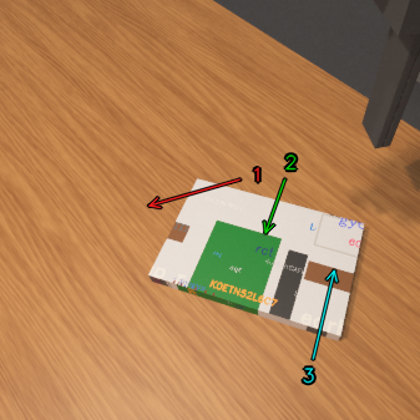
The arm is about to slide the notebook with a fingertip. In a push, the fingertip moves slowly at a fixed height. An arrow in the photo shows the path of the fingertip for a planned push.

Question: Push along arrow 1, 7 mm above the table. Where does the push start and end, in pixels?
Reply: From (240, 179) to (149, 205)

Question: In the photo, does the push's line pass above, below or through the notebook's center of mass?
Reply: Above it

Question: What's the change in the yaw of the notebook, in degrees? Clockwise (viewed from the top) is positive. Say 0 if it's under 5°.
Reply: -19
